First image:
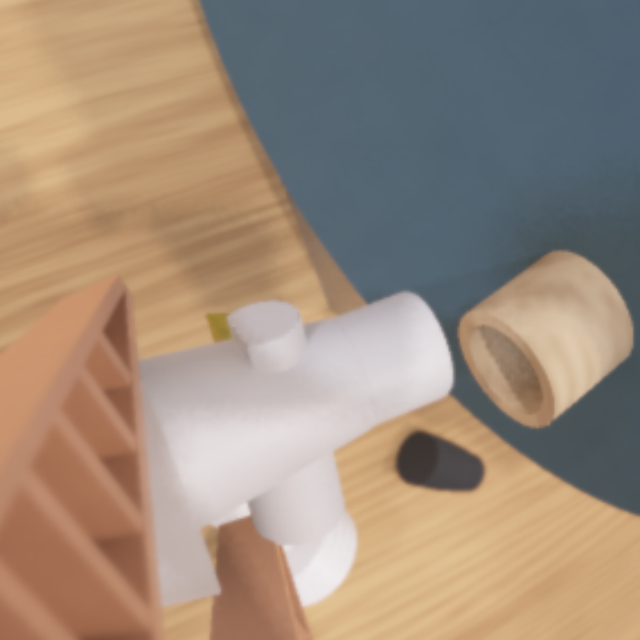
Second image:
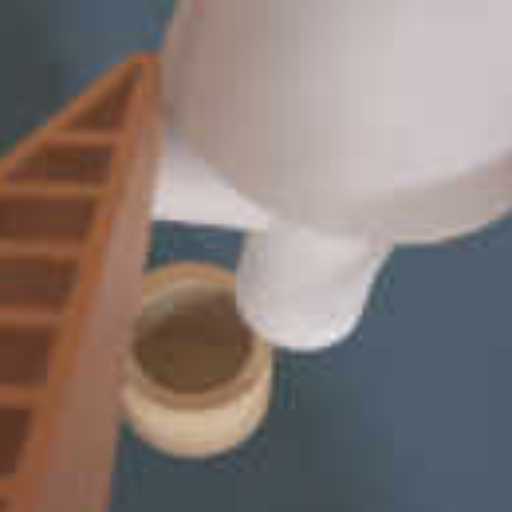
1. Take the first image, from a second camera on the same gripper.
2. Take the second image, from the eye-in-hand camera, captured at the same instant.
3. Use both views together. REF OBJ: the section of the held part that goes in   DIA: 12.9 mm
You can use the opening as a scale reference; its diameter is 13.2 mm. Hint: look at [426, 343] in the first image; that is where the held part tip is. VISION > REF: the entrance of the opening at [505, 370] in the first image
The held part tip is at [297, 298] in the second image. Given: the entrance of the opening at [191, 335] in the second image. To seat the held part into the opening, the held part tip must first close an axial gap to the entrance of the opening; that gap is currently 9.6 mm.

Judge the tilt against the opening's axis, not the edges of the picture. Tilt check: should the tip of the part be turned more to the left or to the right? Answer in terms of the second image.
right
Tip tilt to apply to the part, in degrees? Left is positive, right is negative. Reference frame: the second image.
-7°
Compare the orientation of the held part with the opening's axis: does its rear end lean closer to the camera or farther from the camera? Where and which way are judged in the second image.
Farther
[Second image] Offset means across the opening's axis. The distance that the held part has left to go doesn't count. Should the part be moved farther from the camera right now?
No
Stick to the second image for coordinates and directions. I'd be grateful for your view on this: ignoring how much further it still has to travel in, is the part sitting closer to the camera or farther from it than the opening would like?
farther
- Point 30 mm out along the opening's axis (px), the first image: [318, 510]
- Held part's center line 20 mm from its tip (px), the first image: [267, 405]
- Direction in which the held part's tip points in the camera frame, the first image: [0.93, -0.36, 0.06]
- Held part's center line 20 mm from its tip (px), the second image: [335, 173]
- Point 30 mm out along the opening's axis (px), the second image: [187, 210]
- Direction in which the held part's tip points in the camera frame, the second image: [-0.19, 0.77, 0.61]
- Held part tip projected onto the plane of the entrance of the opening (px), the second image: [292, 333]
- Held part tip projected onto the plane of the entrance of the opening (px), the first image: [485, 300]
